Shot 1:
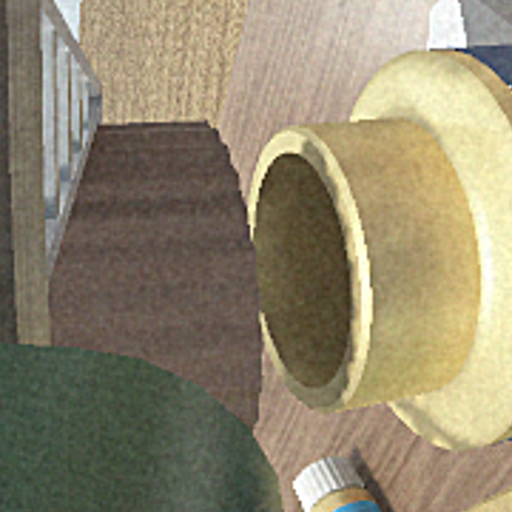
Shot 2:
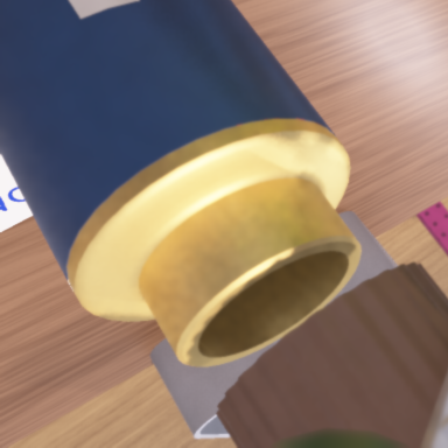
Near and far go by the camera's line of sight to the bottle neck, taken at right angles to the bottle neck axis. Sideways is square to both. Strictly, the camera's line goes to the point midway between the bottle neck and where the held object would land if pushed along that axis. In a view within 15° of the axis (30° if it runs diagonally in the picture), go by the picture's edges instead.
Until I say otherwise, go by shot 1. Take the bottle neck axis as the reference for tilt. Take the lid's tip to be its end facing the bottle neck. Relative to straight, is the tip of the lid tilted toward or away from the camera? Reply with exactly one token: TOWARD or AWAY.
TOWARD
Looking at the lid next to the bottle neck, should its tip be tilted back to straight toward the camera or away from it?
Its tip should be tilted back away from the camera.
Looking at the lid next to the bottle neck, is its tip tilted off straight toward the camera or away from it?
Its tip is tilted off toward the camera.
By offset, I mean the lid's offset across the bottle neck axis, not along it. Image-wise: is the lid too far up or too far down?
Too far down
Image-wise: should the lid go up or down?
Up
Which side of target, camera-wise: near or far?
Far.
